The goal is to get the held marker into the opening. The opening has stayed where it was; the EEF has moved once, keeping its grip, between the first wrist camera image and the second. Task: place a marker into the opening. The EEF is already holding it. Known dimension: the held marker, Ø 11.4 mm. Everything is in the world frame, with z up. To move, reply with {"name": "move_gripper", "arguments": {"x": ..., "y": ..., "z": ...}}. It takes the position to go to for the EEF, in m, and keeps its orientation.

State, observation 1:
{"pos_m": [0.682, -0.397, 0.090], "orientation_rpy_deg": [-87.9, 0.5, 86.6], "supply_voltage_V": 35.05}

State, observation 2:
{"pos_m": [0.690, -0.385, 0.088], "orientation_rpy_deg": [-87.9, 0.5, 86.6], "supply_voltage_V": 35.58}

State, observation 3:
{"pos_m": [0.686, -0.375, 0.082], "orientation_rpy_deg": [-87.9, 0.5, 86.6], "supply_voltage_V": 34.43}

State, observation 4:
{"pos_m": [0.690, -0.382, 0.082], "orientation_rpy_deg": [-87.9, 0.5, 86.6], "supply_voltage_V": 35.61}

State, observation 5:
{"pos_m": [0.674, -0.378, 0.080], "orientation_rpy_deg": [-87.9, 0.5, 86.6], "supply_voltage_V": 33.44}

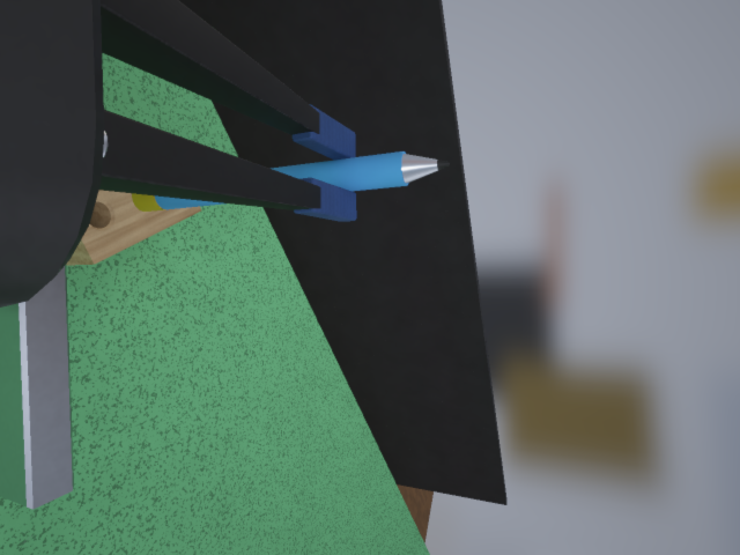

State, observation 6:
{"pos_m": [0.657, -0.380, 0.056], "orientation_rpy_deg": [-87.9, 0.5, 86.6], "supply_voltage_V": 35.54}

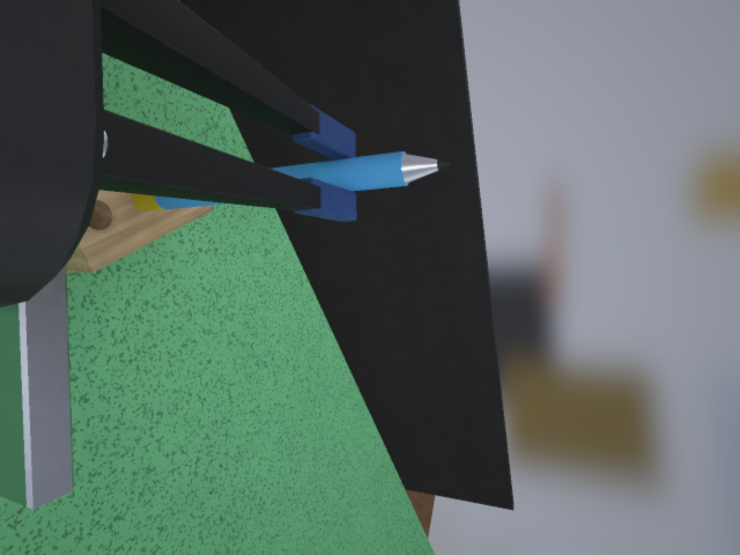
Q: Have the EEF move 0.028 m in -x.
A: {"name": "move_gripper", "arguments": {"x": 0.629, "y": -0.380, "z": 0.056}}
